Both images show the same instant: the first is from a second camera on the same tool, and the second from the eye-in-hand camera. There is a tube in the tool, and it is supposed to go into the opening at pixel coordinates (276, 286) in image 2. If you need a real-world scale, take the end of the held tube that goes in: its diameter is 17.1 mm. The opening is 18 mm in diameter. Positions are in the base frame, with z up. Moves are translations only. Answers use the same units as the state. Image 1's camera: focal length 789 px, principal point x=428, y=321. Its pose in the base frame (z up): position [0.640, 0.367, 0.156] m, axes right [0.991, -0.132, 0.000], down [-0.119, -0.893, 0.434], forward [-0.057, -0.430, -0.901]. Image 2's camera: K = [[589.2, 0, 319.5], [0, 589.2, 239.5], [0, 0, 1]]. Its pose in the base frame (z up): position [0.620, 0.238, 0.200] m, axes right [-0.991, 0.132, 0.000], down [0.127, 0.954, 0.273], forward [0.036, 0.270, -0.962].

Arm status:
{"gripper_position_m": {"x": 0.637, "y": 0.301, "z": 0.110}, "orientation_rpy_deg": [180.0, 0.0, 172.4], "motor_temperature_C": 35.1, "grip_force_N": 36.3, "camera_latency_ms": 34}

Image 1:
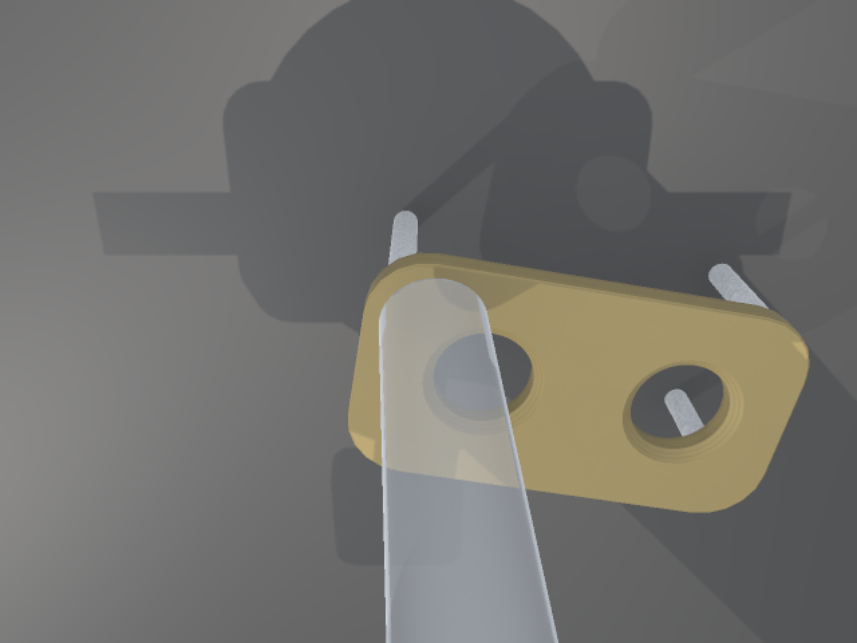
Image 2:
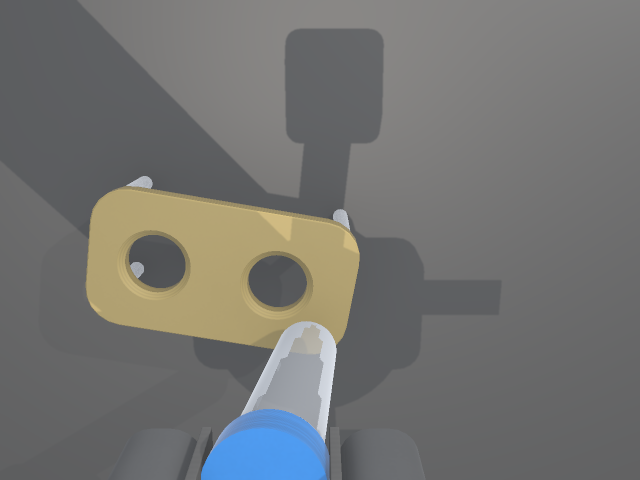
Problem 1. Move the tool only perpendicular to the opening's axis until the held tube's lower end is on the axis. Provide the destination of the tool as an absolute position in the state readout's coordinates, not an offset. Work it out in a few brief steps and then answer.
Now at {"x": 0.637, "y": 0.301, "z": 0.110}
Move by {"x": 0.007, "y": -0.017, "z": 0.000}
x: 0.637 + 0.007 = 0.644
y: 0.301 - 0.017 = 0.284
z: 0.110 + 0.000 = 0.110
Final answer: {"x": 0.644, "y": 0.284, "z": 0.110}
